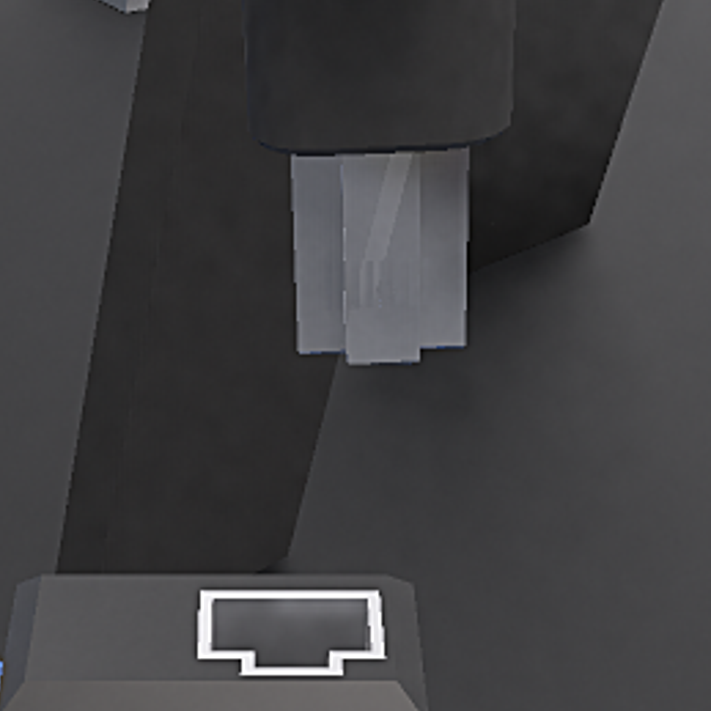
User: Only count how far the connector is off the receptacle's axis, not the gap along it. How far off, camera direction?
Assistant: 2.8 mm too far from the camera.
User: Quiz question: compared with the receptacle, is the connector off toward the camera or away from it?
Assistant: Away from it
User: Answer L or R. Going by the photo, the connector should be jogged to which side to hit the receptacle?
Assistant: L
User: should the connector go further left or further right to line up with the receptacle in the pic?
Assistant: further left
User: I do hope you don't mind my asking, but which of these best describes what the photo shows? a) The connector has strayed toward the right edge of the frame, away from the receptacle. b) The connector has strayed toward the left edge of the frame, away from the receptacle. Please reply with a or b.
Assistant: a
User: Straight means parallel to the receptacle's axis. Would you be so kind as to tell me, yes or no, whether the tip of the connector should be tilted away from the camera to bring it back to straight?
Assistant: Yes
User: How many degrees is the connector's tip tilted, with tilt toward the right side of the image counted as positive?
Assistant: 3°
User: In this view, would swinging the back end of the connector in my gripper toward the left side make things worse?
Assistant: Yes
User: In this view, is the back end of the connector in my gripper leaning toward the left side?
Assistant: Yes
